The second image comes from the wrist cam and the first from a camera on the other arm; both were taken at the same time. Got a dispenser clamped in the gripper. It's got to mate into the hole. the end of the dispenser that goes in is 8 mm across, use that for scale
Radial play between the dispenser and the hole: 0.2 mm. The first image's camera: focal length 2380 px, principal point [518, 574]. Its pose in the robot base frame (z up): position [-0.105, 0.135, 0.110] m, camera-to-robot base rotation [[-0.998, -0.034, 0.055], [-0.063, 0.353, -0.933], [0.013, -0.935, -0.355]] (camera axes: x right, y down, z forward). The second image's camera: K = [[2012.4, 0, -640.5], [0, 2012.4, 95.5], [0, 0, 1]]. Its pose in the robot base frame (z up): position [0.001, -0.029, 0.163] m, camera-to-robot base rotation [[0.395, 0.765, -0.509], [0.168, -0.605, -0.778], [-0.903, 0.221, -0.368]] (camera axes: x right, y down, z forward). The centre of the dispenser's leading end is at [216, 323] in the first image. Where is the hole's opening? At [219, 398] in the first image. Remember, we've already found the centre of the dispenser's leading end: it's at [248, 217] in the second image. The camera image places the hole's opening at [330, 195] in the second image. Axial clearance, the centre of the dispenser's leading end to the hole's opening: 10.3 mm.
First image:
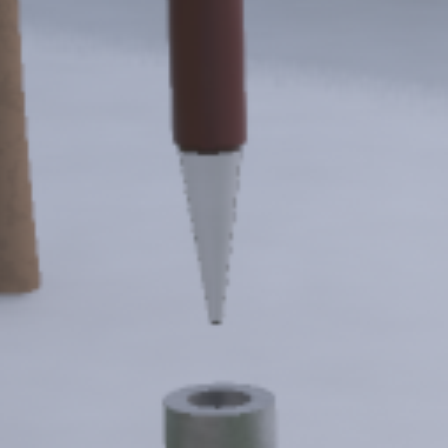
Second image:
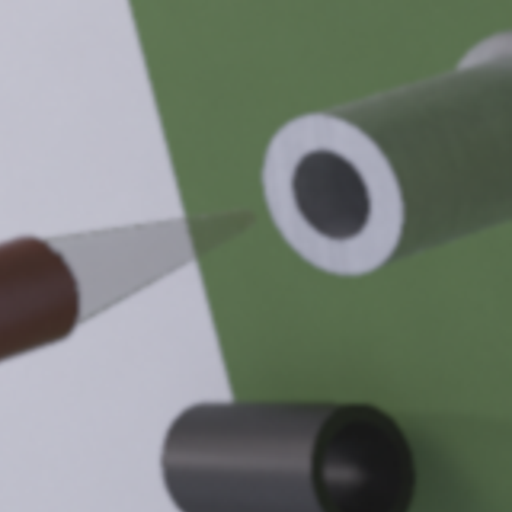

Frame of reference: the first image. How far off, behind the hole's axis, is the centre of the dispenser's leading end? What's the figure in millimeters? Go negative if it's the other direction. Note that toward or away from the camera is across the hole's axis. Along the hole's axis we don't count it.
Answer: -0.8
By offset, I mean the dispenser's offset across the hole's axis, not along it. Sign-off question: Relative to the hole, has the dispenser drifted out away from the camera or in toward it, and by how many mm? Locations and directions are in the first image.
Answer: In toward the camera, 0.8 mm
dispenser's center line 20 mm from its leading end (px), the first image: [210, 166]
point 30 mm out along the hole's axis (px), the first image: [211, 168]
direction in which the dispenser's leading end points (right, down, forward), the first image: [-0.01, 0.94, 0.34]
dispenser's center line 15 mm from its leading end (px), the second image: [115, 262]
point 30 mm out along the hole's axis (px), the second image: [69, 281]
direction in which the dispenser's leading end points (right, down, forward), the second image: [0.90, -0.23, 0.36]
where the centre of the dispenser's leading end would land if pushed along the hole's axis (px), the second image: [335, 189]
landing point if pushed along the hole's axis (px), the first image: [218, 400]
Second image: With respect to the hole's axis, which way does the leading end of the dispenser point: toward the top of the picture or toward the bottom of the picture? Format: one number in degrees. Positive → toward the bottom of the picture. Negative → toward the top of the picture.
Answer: 0
